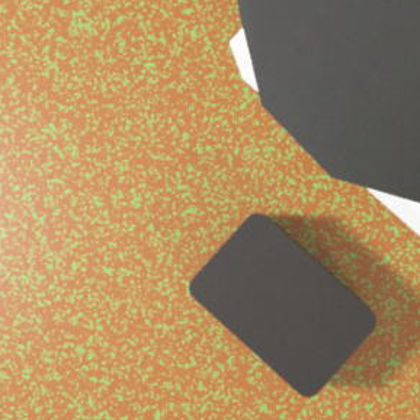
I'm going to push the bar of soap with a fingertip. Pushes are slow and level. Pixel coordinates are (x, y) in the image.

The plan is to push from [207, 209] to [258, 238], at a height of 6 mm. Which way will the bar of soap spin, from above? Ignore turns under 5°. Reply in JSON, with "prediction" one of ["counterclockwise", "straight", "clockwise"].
{"prediction": "clockwise"}
